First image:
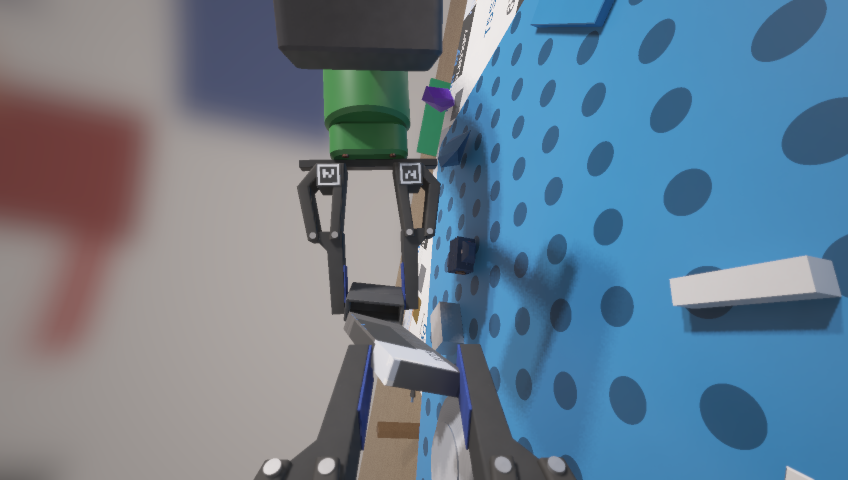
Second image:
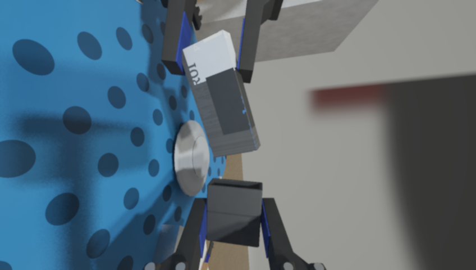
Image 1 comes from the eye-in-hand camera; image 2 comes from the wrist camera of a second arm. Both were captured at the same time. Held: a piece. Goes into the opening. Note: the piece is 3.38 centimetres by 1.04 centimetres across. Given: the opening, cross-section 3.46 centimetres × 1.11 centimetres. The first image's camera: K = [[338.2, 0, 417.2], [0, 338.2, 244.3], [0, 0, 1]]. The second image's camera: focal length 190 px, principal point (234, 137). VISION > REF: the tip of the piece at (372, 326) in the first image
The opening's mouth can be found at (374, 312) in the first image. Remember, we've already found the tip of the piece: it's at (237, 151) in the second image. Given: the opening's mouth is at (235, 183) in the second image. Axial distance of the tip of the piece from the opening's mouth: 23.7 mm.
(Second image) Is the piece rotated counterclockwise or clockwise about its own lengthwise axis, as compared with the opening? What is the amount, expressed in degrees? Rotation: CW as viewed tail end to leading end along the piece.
clockwise, 14°

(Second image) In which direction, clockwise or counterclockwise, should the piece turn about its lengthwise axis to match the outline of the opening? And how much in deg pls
counterclockwise, 14°

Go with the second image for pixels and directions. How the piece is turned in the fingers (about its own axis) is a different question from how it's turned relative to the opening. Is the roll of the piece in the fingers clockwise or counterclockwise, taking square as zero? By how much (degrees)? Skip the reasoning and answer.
clockwise, 20°

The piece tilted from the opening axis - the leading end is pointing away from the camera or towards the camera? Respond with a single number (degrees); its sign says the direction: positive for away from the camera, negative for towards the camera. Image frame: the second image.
5

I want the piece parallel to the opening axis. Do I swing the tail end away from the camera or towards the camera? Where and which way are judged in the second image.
away

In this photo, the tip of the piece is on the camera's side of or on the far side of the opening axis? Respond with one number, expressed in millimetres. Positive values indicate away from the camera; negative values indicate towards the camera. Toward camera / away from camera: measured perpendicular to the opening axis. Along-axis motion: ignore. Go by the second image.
0.0
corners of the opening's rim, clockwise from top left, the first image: (349, 302), (401, 307), (398, 323), (347, 318)
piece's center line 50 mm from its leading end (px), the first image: (403, 355)
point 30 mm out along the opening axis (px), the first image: (372, 330)
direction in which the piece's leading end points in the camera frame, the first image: [-0.40, -0.05, 0.91]
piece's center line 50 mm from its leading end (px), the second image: (215, 83)
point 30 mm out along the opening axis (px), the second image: (237, 143)
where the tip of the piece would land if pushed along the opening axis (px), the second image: (235, 183)
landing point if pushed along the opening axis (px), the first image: (374, 312)

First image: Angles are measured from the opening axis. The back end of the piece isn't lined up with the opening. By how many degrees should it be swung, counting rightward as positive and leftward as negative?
-18°
